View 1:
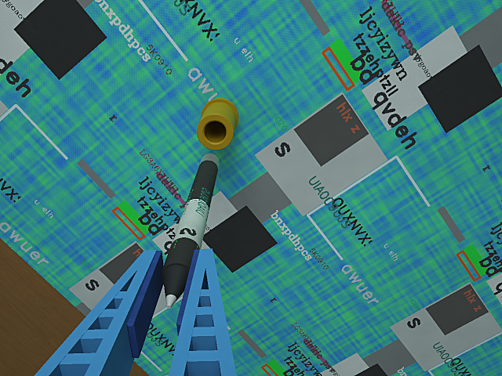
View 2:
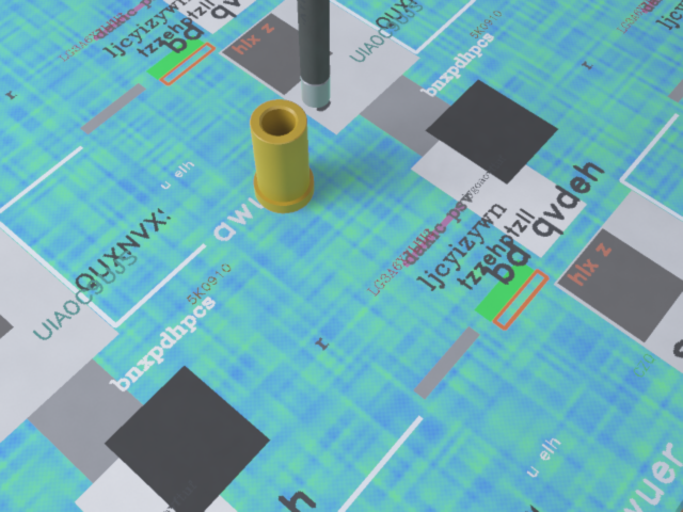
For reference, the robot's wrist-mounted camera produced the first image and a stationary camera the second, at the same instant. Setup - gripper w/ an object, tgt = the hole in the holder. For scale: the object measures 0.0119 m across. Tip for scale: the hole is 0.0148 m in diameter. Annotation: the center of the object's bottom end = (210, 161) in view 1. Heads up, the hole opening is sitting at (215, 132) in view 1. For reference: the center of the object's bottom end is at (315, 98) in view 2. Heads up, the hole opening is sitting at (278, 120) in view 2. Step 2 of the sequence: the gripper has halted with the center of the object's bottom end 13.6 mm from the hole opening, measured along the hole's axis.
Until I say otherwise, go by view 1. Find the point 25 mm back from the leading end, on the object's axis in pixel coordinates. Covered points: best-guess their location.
(206, 174)
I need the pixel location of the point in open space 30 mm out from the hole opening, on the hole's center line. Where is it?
(211, 144)
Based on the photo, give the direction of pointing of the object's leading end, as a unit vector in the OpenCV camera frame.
[0.01, -0.36, 0.93]
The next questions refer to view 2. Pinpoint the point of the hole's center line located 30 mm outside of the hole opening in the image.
(274, 72)
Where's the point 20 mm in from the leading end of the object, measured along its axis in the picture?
(315, 64)
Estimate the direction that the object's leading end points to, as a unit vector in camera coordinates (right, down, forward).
[-0.01, 0.50, 0.87]
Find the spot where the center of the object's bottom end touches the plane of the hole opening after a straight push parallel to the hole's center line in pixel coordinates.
(316, 119)
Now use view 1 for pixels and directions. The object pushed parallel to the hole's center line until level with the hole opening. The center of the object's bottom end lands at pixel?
(212, 155)
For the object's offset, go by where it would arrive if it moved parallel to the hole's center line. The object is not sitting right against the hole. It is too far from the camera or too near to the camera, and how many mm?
Too far from the camera, by 16.1 mm.
